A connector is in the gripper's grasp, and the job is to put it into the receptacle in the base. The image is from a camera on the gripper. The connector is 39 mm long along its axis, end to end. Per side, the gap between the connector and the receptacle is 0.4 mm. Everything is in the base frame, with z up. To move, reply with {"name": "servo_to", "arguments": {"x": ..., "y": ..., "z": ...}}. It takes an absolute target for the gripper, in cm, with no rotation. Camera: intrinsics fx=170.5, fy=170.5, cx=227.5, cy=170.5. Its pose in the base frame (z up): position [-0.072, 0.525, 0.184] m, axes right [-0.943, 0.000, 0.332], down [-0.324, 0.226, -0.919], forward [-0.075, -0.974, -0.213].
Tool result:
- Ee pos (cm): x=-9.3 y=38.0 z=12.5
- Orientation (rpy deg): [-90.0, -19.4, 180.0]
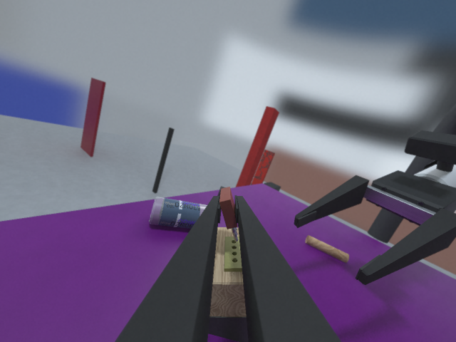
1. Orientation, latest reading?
[-90.0, -19.4, 180.0]
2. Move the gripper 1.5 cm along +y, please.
{"name": "servo_to", "arguments": {"x": -9.3, "y": 39.5, "z": 12.5}}
